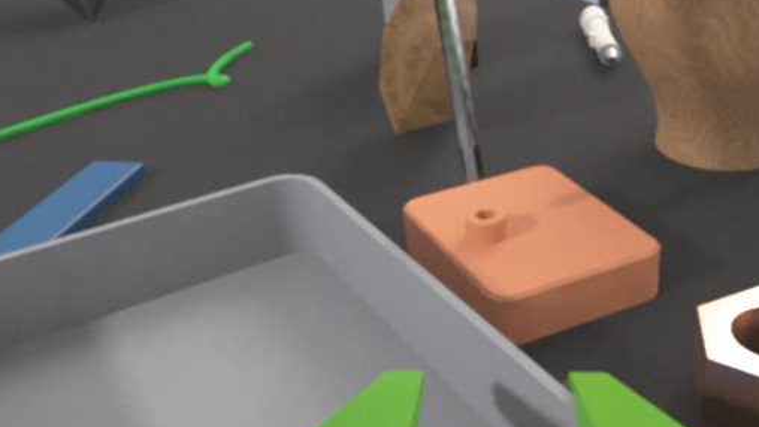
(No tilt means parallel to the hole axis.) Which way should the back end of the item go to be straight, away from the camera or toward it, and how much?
Toward the camera, 2 degrees.
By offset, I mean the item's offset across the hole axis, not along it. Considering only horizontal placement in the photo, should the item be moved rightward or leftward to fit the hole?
It should be moved rightward.
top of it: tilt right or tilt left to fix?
right
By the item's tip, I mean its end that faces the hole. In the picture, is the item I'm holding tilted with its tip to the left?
No
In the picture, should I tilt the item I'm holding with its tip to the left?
Yes
